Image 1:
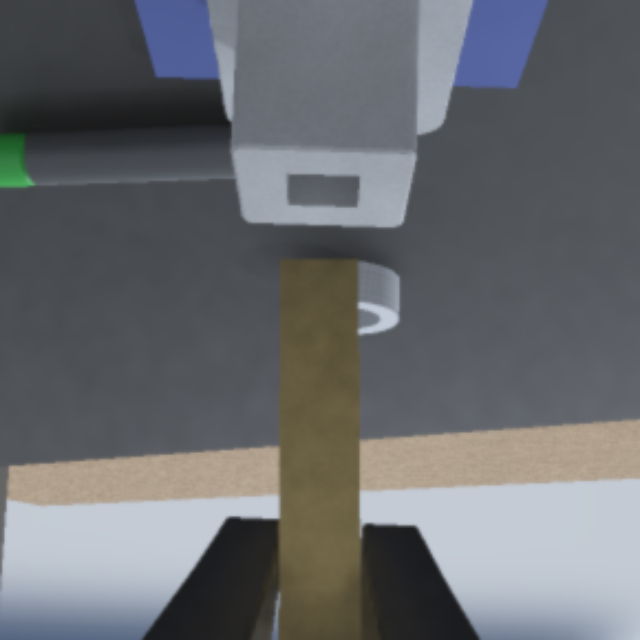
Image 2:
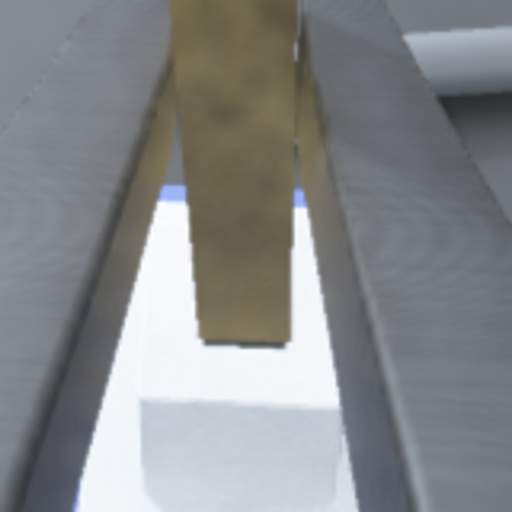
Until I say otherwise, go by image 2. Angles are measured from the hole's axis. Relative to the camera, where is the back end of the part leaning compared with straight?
Toward the camera
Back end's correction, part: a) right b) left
a
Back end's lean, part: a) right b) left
b
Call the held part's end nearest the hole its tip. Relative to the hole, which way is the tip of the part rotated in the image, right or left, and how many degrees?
Right, 2 degrees
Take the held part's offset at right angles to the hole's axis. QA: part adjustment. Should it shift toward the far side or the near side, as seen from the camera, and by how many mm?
Far side, 7.4 mm
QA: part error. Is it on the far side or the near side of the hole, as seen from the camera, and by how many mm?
Near side, 7.4 mm
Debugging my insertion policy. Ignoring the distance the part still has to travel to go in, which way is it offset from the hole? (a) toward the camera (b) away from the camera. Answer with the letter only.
a
